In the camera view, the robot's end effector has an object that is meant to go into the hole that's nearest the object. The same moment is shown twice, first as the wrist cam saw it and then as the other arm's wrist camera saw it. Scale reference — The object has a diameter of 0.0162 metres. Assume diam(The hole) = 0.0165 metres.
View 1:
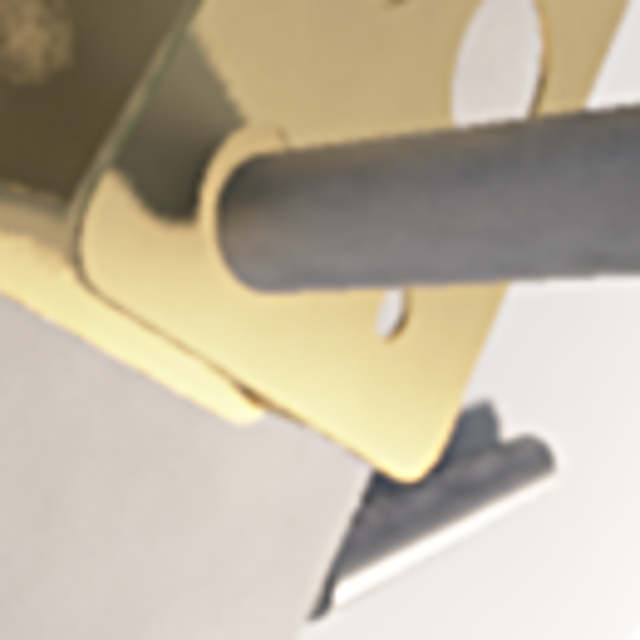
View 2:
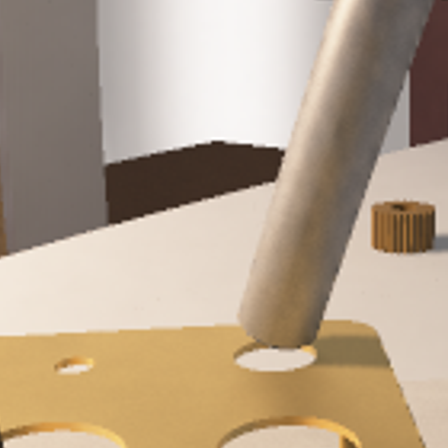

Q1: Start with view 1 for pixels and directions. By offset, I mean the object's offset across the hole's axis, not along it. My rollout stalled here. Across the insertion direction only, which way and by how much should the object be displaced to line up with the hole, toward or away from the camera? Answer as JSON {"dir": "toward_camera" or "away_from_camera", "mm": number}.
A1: {"dir": "away_from_camera", "mm": 1.1}

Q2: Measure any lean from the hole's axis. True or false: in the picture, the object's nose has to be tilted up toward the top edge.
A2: True

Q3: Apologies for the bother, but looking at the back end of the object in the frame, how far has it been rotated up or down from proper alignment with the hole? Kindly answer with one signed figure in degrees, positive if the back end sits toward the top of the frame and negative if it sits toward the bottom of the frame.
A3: +14.2°

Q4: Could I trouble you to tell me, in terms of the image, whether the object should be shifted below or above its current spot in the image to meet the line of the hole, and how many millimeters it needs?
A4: Above, 3.2 mm

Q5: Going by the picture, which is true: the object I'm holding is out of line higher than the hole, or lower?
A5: lower

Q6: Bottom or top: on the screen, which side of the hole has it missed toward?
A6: bottom

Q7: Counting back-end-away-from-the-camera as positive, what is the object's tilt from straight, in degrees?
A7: -13.5 degrees
